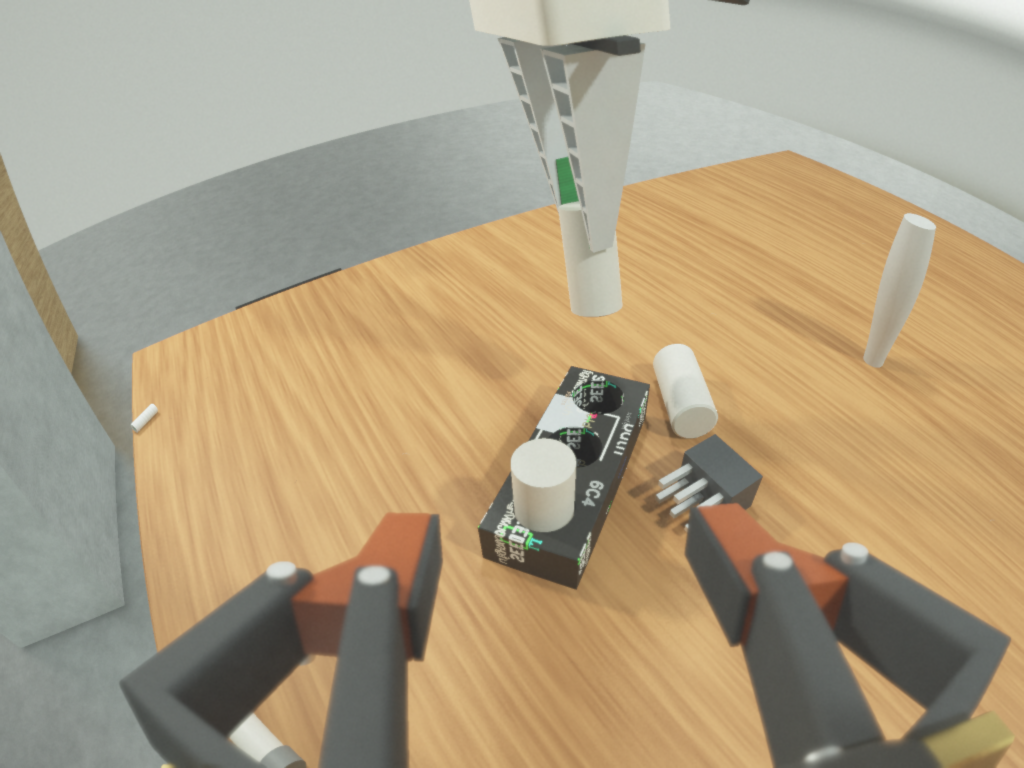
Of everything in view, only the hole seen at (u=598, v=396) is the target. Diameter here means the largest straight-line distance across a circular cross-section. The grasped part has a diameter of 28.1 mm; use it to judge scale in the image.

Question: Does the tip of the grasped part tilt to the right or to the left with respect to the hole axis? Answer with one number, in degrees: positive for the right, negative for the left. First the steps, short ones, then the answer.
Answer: Tip at (596, 308)
30 mm back along its center line: (591, 255)
If it were straight, that would be at (598, 260)
The difference has a component of 7.6 px to the left
At about 1.93 px/mm, that's 7.6 / 1.93 = 3.9 mm
Its tail end leans asin(3.9 / 30) = 7° that way, so its tip points to the right
=> 7

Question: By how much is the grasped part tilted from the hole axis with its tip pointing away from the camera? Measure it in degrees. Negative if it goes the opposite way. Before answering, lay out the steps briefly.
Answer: If it were straight, the grasped part would be seen about 57° from end-on
It's seen about 70° from end-on
Its tail end leans 70 - 57 = 13° further from the camera, so its tip points nearer to the camera
=> -13

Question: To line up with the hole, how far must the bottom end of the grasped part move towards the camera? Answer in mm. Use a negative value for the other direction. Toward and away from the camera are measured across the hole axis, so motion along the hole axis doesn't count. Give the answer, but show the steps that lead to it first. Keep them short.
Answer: Tip at (596, 308), hole at (598, 396)
Gap along the axis ≈ 46.4 mm
Pushed straight in, it lands at (593, 374)
Its miss has a component of 21.3 px further from the camera
Scale that way ≈ 1.13 px/mm
Offset = 21.3 / 1.13 = 18.8 mm
=> 18.8
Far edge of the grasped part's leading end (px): (597, 301)
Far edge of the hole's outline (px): (599, 379)
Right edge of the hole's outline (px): (624, 397)
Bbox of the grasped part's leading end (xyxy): [573, 300, 619, 317]
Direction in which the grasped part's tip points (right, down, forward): [0.15, 0.88, 0.45]
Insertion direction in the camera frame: [0.05, 0.76, 0.65]
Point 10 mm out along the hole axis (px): (599, 383)
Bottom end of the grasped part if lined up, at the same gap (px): (602, 329)
